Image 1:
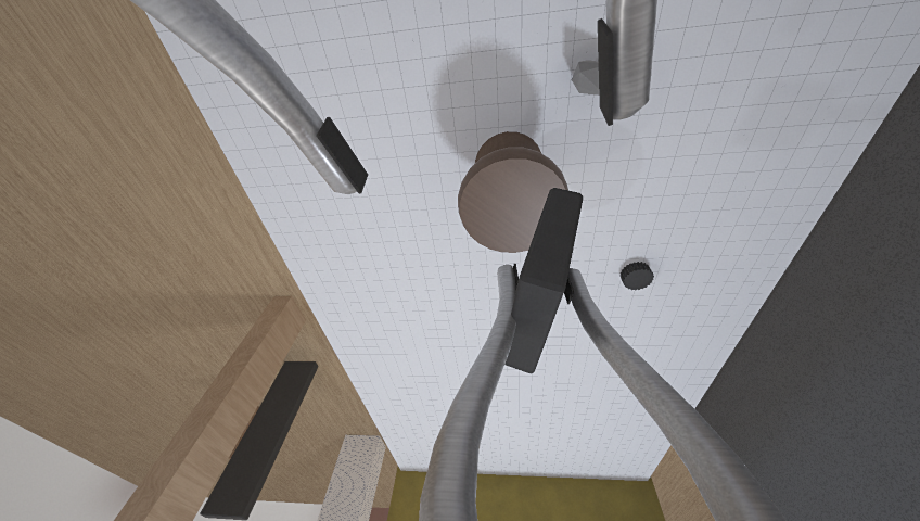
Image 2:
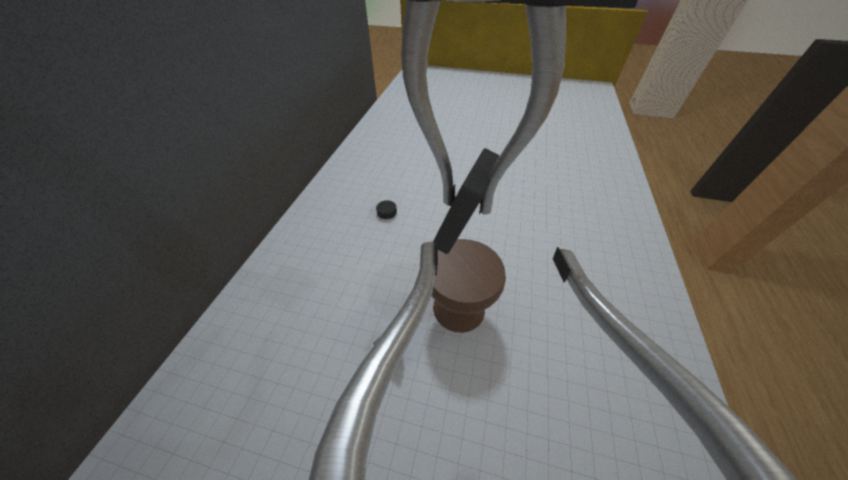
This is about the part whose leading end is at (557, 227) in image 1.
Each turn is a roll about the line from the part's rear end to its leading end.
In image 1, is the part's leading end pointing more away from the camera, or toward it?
toward
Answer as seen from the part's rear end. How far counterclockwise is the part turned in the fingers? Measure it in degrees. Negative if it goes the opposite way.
19
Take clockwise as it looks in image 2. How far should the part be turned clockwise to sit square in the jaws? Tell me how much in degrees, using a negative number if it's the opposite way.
-19
